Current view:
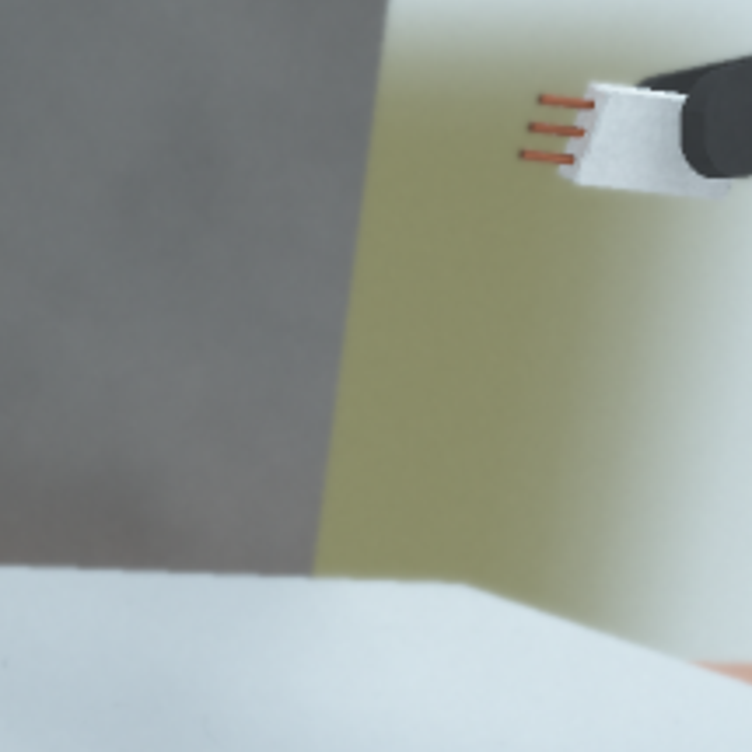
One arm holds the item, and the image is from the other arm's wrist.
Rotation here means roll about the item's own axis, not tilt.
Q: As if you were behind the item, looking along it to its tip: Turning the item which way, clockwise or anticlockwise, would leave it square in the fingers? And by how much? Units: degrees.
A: 18° clockwise

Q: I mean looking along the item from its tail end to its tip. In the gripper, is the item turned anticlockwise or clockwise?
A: Anticlockwise
